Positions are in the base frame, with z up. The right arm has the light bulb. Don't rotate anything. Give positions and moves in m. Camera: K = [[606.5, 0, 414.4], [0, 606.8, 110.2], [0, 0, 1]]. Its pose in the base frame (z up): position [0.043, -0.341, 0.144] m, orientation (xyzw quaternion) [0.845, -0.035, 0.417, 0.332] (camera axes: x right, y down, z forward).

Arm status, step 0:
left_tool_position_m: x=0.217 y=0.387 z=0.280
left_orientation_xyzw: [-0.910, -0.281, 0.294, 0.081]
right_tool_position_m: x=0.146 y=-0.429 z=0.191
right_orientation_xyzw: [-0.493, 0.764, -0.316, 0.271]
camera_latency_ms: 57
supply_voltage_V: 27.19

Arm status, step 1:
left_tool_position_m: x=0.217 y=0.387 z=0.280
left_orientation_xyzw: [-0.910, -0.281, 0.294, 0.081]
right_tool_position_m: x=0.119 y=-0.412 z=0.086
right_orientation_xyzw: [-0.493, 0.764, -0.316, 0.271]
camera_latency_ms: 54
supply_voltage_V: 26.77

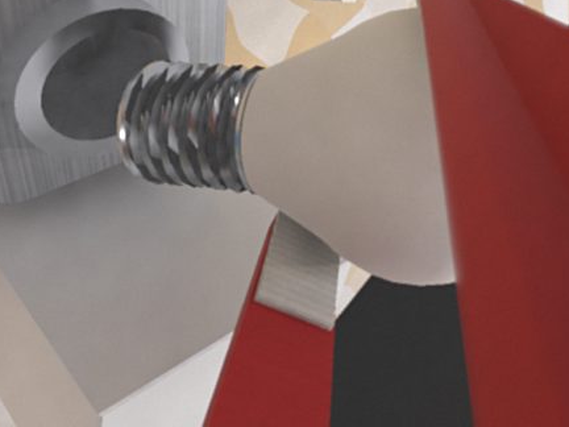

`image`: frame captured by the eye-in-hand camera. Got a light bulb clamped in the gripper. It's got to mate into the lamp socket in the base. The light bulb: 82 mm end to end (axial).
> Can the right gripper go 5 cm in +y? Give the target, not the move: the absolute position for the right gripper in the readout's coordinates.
x=0.119 y=-0.362 z=0.086

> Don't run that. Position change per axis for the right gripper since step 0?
x=-0.027 y=0.017 z=-0.105
